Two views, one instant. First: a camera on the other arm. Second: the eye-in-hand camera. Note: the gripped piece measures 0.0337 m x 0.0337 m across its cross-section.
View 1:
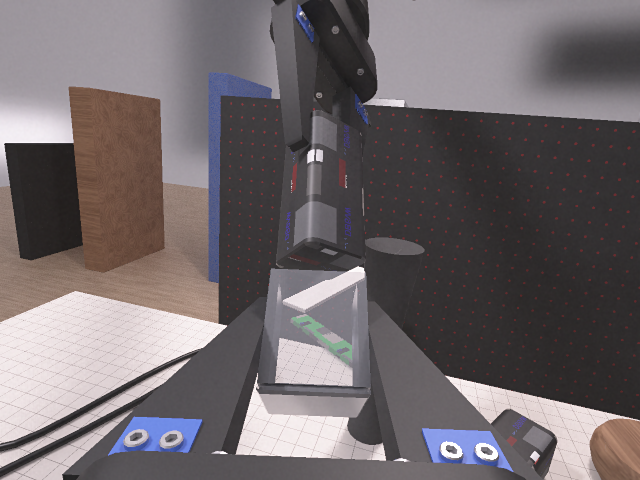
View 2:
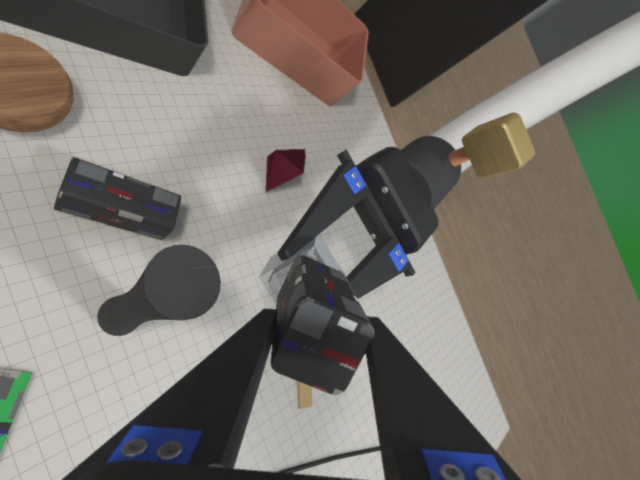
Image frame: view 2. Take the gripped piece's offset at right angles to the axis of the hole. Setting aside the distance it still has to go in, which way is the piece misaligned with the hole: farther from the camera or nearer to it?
Nearer
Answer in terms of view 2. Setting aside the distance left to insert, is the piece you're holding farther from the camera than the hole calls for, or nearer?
Nearer
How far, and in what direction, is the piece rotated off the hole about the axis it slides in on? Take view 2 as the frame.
33.6 degrees counterclockwise
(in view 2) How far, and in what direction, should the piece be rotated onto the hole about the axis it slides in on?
33.6 degrees clockwise
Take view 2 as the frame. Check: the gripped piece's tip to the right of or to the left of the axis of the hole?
Right
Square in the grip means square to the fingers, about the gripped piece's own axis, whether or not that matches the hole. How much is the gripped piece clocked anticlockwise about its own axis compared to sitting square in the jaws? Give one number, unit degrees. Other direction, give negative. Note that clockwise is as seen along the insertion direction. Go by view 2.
-21.7
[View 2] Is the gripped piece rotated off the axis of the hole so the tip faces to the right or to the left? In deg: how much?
Left, 5.7°
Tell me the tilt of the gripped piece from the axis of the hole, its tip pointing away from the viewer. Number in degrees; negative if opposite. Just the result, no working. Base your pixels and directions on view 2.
+4.0
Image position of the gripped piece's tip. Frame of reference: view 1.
x=320, y=264
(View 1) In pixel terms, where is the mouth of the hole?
x=317, y=292
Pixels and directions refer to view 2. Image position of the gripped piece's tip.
x=311, y=288
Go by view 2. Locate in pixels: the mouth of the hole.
x=303, y=288
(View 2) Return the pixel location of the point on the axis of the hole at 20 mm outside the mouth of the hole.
x=300, y=300
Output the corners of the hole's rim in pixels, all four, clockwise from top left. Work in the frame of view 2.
x=264, y=279, x=312, y=252, x=341, y=298, x=293, y=323
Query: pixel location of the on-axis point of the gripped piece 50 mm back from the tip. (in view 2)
x=317, y=320
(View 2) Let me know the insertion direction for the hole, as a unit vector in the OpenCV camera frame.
[0.03, -0.23, 0.97]
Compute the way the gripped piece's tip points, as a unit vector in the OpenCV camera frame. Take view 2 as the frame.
[-0.08, -0.18, 0.98]
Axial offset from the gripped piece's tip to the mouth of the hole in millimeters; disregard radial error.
11 mm
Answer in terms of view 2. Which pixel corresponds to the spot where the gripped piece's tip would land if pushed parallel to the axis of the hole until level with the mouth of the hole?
x=312, y=282
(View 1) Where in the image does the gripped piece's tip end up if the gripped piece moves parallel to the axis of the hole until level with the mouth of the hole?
x=319, y=284
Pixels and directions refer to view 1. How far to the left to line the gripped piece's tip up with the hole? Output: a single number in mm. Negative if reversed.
+1
